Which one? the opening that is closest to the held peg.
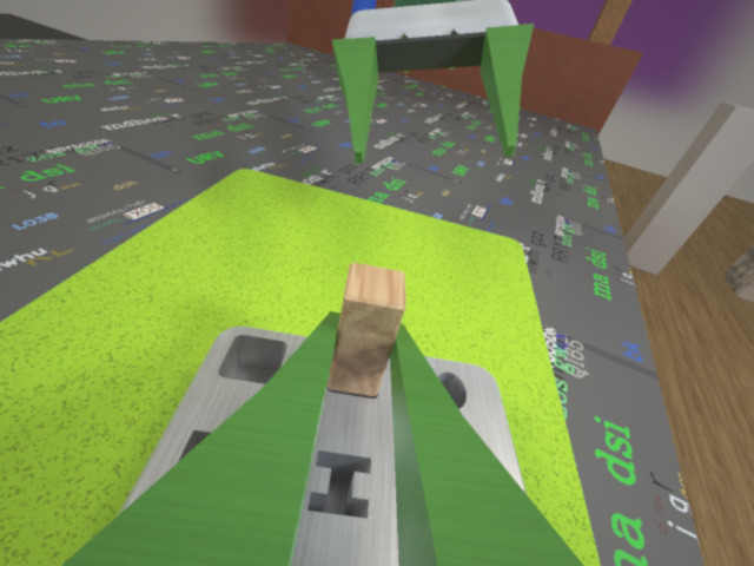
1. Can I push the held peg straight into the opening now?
Yes. It's lined up and straight, so push it straight in.

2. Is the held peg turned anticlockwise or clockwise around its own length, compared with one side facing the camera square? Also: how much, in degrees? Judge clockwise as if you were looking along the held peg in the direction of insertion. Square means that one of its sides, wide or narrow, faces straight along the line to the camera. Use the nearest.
6° anticlockwise

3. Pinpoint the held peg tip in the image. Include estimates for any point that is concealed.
(354, 373)

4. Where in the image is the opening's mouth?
(354, 374)

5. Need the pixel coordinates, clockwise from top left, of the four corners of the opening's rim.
(333, 351), (379, 359), (377, 399), (326, 391)

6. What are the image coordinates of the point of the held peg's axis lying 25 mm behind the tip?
(363, 336)

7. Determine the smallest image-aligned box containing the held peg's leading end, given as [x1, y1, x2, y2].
[330, 353, 376, 395]

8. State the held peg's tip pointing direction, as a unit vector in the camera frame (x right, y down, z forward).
[-0.18, 0.77, 0.61]

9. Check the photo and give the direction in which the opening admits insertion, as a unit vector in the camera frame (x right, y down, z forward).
[-0.18, 0.77, 0.61]

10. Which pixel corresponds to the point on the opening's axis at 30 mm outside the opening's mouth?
(365, 328)

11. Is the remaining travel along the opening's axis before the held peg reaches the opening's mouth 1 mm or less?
Yes

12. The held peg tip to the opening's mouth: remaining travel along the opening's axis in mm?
0.2 mm

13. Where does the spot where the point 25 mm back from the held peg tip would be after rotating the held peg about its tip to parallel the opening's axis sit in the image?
(363, 336)

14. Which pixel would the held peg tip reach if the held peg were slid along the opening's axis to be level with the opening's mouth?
(354, 374)
